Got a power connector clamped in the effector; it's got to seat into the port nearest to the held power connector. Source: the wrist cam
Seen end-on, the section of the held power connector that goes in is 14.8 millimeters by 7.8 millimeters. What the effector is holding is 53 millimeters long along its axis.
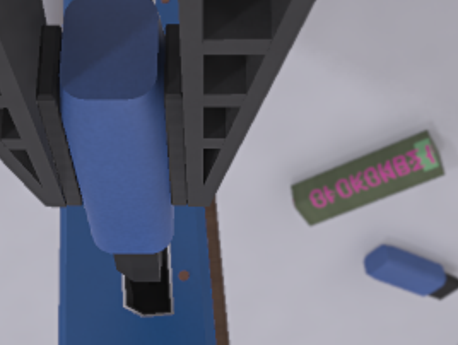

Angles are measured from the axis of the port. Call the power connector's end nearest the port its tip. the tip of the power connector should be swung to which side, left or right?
right

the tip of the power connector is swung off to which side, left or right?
left

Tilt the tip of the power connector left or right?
Right

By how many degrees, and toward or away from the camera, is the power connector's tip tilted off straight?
9 degrees, away from the camera.

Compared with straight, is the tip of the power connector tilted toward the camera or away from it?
The tip is tilted 9° away from the camera.

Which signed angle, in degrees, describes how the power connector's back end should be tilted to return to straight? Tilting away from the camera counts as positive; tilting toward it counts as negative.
+9°

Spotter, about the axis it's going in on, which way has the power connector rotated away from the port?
Clockwise

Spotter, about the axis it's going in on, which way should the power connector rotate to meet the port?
Counterclockwise

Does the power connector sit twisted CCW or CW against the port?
It sits twisted 4° CW.
